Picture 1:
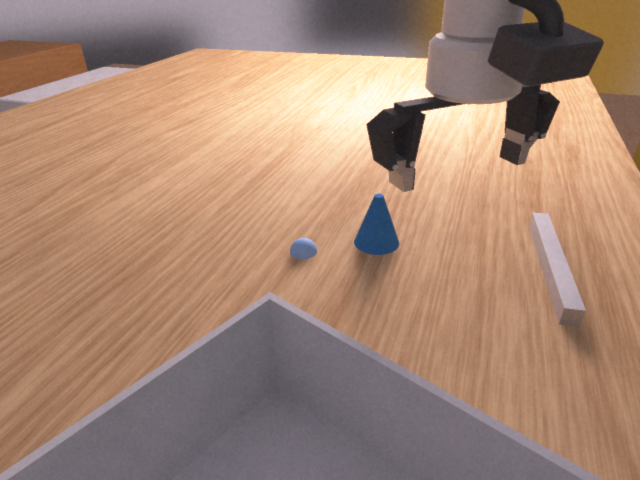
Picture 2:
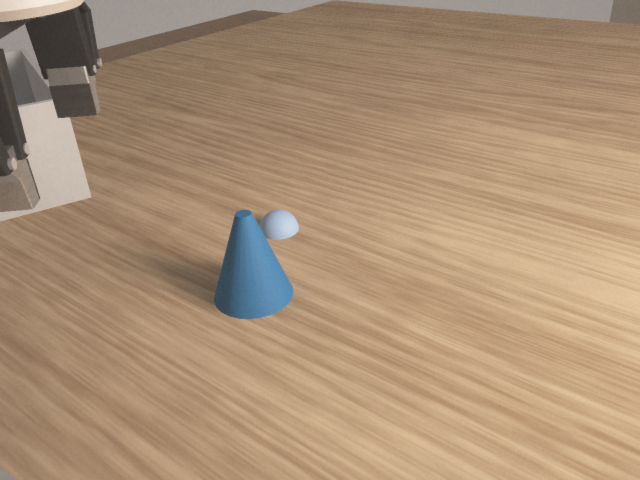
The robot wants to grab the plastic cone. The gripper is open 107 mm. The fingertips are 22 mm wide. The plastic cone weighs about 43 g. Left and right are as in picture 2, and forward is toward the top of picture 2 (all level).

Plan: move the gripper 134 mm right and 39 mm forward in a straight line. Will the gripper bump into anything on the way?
No.
